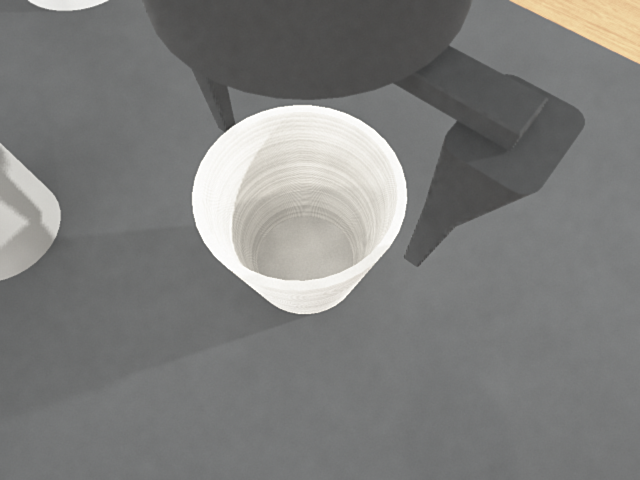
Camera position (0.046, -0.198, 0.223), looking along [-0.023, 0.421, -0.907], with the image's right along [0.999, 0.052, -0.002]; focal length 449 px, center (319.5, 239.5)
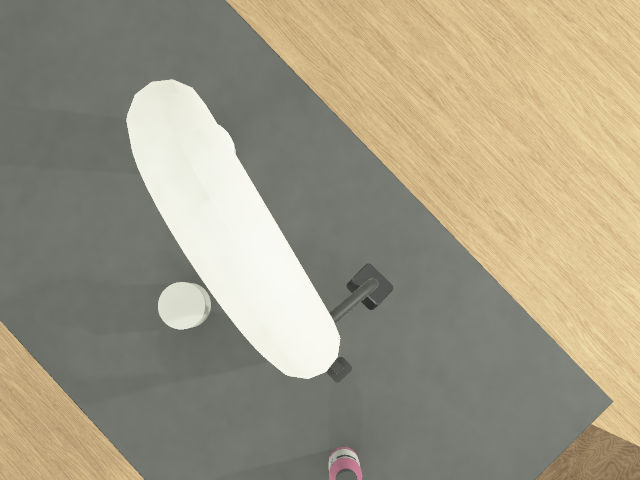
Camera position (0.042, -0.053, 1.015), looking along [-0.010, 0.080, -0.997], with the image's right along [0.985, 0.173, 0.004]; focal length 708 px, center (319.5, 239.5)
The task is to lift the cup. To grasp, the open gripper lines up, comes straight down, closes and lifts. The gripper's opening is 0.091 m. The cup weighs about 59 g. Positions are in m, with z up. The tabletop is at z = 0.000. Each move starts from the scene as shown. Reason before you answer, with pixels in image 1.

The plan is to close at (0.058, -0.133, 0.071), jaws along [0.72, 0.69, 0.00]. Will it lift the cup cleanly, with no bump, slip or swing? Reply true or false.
Open fingertips: (263, 337) and (445, 187)
Their height above the table: 0.071 m
Way in: clear.
The fingers overlap it by 0.004 m from their tips.
They meet a corner or a slope.
That's too steep for friction to hold.
Answer: false

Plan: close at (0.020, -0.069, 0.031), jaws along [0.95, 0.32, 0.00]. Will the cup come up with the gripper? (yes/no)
Open fingertips: (193, 188) and (367, 146)
Their height above the table: 0.031 m
Way in: clear.
The fingers overlap it by 0.044 m from their tips.
They meet a corner or a slope.
That's too steep for friction to hold.
Answer: no

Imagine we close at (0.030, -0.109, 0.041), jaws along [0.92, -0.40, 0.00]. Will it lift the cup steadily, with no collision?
Open fingertips: (209, 191) and (388, 271)
Their height above the table: 0.041 m
Way in: clear.
The fingers overlap it by 0.034 m from their tips.
Width at the pads: 0.080 m
Once gripped, the pads press on it head-on.
Weight: about 59 g
Center of mass: (303, 233), 0.004 m horizontally from the middle of where it's gripped
The pads can hold that.
Answer: Yes.

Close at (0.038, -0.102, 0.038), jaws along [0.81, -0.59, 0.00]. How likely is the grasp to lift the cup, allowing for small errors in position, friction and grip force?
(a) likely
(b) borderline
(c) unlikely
Open fingertips: (243, 167) and (395, 277)
Their height above the table: 0.038 m
Way in: clear.
The fingers overlap it by 0.037 m from their tips.
Width at the pads: 0.080 m
Once gripped, the pads press on it about 10° from head-on.
Weight: about 59 g
Center of mass: (303, 233), 0.008 m horizontally from the middle of where it's gripped
The pads can hold that.
Answer: a

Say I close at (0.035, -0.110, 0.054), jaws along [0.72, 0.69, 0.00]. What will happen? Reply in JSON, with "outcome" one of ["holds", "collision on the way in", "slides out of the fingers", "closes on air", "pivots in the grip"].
Open fingertips: (218, 284) and (382, 159)
Their height above the table: 0.054 m
Way in: clear.
The fingers overlap it by 0.021 m from their tips.
Width at the pads: 0.081 m
Once gripped, the pads press on it head-on.
Weight: about 59 g
Center of mass: (303, 233), 0.003 m horizontally from the middle of where it's gripped
The pads can hold that.
Answer: {"outcome": "holds"}

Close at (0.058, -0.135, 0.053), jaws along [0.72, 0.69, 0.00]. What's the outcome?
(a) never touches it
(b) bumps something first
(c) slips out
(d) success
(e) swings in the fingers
Open fingertips: (269, 352) and (436, 212)
Their height above the table: 0.053 m
Way in: clear.
The fingers overlap it by 0.022 m from their tips.
They meet a corner or a slope.
That's too steep for friction to hold.
Answer: c

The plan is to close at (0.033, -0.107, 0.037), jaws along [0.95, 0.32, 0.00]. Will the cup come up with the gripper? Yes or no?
Open fingertips: (205, 255) and (396, 206)
Their height above the table: 0.037 m
Way in: clear.
The fingers overlap it by 0.038 m from their tips.
Width at the pads: 0.080 m
Once gripped, the pads press on it head-on.
Weight: about 59 g
Center of mass: (303, 233), 0.002 m horizontally from the middle of where it's gripped
The pads can hold that.
Answer: Yes
